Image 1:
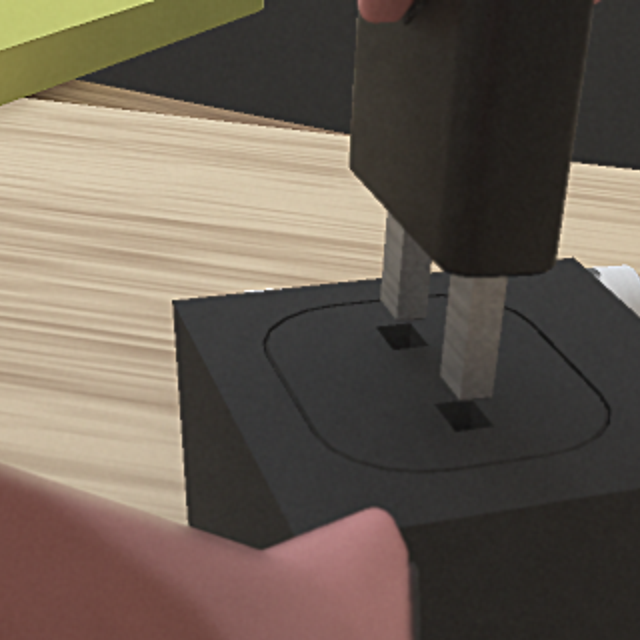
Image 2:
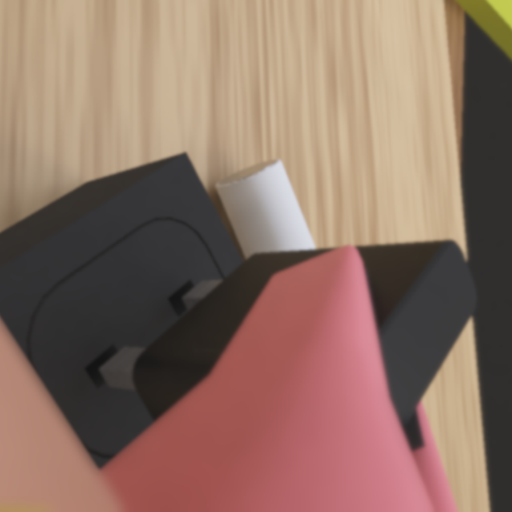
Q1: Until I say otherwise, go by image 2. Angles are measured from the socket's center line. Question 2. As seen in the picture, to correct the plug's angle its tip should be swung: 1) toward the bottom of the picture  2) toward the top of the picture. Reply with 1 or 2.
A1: 1

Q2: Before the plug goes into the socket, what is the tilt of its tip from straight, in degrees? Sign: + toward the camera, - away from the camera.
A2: +1.7°
